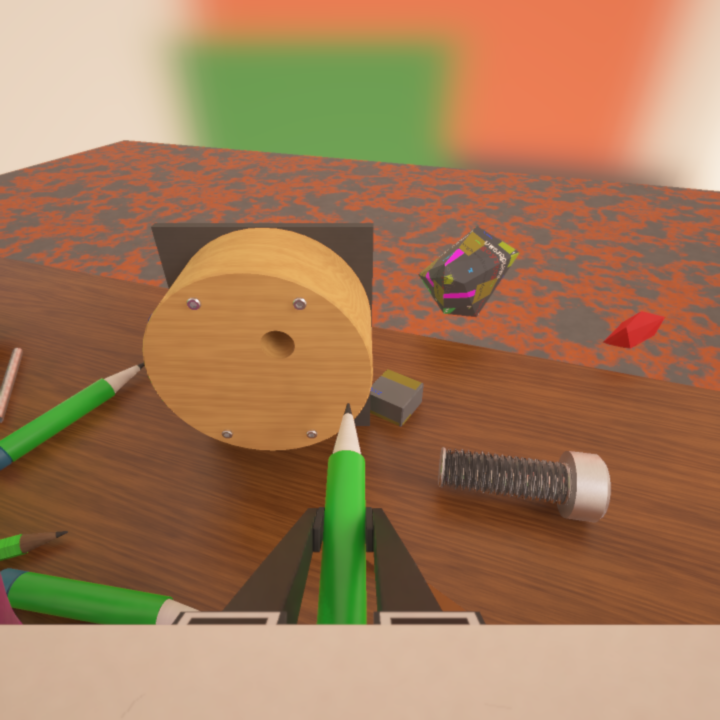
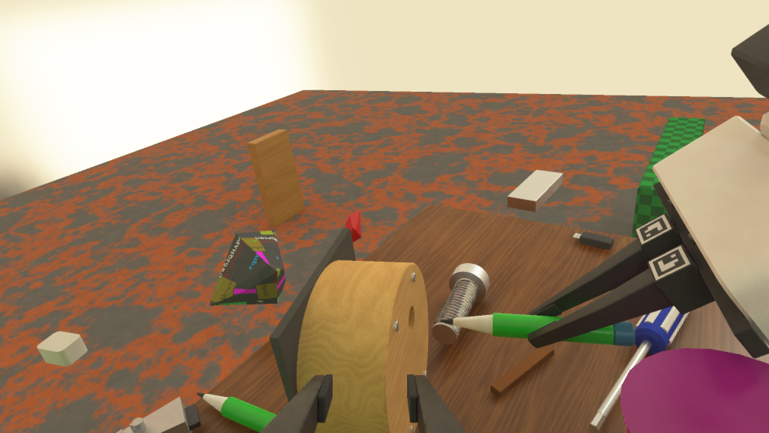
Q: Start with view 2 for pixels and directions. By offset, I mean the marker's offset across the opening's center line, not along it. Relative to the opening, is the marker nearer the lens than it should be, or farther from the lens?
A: Farther
